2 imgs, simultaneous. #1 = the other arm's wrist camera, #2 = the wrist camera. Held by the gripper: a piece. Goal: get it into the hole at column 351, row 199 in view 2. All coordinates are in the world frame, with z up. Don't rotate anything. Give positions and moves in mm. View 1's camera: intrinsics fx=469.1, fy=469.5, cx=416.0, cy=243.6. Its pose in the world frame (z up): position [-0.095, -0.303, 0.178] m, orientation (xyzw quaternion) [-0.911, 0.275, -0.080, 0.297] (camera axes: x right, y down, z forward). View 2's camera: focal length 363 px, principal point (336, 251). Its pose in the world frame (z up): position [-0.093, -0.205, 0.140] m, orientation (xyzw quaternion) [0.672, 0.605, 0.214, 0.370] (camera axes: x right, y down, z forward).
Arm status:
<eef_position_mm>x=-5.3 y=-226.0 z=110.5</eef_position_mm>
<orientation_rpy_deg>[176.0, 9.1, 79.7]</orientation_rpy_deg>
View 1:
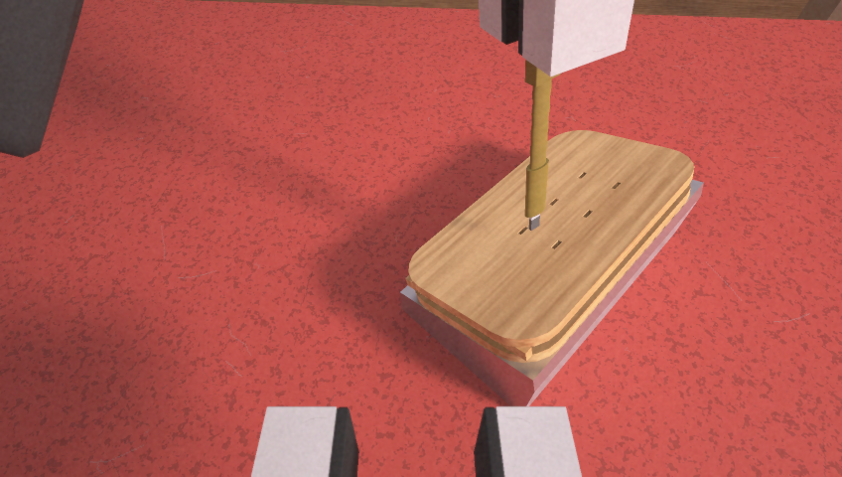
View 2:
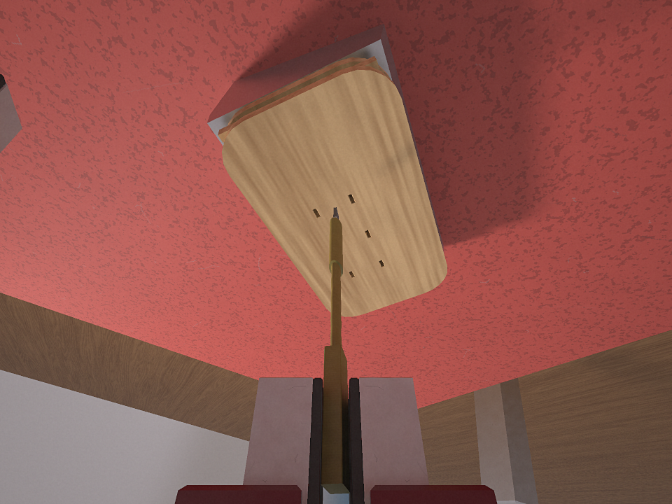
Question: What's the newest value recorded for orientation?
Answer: [176.0, 9.1, 79.7]
